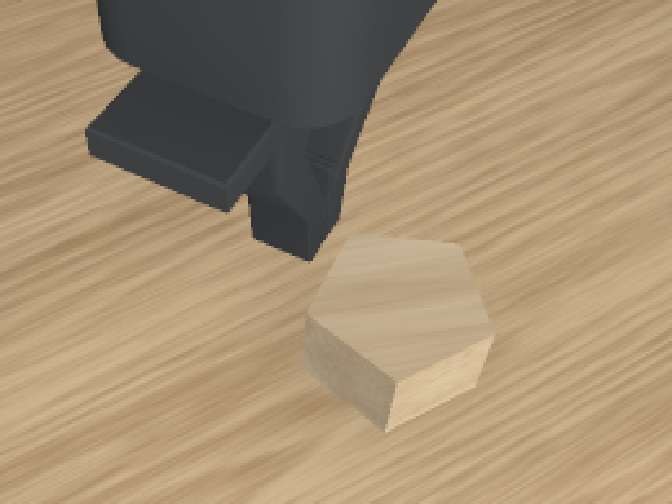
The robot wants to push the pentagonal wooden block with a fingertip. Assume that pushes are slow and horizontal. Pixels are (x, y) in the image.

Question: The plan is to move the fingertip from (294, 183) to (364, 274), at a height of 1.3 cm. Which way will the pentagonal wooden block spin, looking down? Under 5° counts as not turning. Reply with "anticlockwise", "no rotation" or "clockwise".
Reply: no rotation
